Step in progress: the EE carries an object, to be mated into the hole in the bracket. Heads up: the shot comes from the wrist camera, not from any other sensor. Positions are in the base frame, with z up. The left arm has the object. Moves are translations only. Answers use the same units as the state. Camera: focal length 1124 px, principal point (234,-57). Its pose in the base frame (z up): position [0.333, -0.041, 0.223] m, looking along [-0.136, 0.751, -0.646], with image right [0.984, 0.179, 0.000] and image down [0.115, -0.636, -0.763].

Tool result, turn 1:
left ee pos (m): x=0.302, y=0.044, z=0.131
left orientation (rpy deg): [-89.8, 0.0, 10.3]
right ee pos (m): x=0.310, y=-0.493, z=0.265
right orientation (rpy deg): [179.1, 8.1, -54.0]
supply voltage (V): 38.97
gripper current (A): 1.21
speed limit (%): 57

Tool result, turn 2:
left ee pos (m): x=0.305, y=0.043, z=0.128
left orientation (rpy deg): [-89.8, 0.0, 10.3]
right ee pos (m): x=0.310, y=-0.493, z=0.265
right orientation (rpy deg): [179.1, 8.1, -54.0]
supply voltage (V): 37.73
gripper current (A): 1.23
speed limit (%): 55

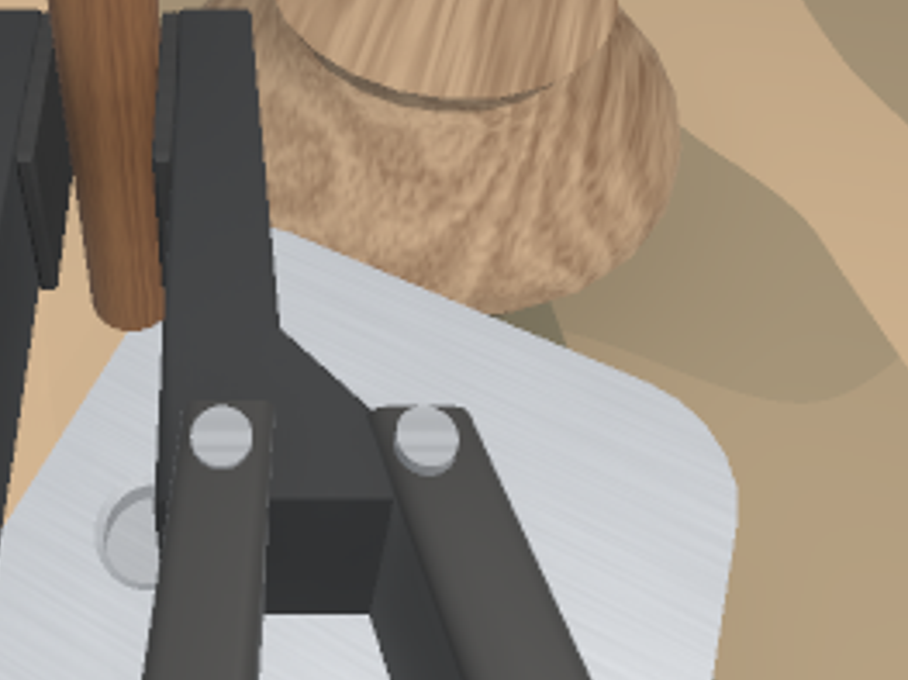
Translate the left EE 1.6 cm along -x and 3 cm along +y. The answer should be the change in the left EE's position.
x=-0.016, y=0.030, z=0.000

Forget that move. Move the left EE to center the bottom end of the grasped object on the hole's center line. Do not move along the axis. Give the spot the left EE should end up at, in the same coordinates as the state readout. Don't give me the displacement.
x=0.308, y=0.030, z=0.128

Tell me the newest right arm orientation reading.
[179.1, 8.1, -54.0]
